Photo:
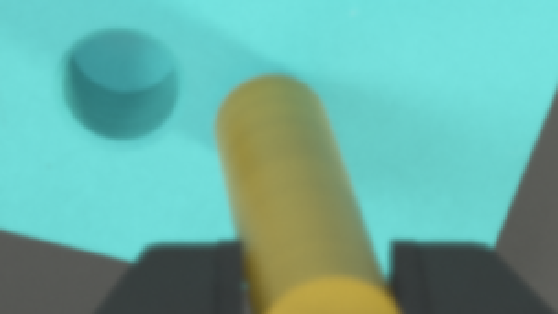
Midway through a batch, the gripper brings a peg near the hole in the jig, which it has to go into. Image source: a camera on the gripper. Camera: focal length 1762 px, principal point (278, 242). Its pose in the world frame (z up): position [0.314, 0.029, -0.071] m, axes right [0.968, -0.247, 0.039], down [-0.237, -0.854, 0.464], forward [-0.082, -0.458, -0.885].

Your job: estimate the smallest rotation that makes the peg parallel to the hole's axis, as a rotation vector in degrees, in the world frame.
[-1, -4, 0]
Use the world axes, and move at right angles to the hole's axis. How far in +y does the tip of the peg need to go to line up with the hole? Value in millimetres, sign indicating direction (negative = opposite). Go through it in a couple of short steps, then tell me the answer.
Move right ≈ -15.8 mm, along [0.96, -0.28, 0.00]
Move away from the camera ≈ -3.2 mm, along [-0.28, -0.96, 0.00]
y: -15.8 × -0.28 + -3.2 × -0.96 = 7.5 mm
Answer: +7.5
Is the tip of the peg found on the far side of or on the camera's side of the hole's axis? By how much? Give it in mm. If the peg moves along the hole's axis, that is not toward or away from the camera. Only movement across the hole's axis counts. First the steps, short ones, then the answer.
Tip at (271, 127), hole at (120, 90)
Gap along the axis ≈ 1.9 mm
Pushed straight in, it lands at (270, 120)
Its miss has a component of 28.4 px away from the camera
Scale that way ≈ 8.77 px/mm
Offset = 28.4 / 8.77 = 3.2 mm
Answer: Far side, 3.2 mm
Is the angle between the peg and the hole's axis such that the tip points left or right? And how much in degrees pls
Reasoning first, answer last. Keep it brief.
Tip at (271, 127)
30 mm back along its center line: (308, 261)
If it were straight, that would be at (282, 263)
The difference has a component of 25.7 px right
At about 11.12 px/mm, that's 25.7 / 11.12 = 2.3 mm
Its back end leans asin(2.3 / 30) = 4° that way, so its tip points left
Answer: Left, 4 deg
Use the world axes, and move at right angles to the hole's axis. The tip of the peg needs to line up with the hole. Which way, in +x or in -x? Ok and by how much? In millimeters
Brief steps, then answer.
Move right ≈ -15.8 mm, along [0.96, -0.28, 0.00]
Move away from the camera ≈ -3.2 mm, along [-0.28, -0.96, 0.00]
x: -15.8 × 0.96 + -3.2 × -0.28 = -14.3 mm
Answer: -x, 14.3 mm
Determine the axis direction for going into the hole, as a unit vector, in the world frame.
[0.00, 0.00, -1.00]
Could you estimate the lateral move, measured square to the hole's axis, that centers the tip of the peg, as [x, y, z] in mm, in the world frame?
[-14.3, 7.5, 0.0]
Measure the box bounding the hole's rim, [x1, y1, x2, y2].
[61, 35, 178, 143]
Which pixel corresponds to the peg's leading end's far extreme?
(269, 179)
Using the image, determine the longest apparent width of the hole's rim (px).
118 px
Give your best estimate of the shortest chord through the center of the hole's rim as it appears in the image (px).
108 px
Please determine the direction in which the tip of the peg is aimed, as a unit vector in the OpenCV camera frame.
[-0.12, -0.46, 0.88]
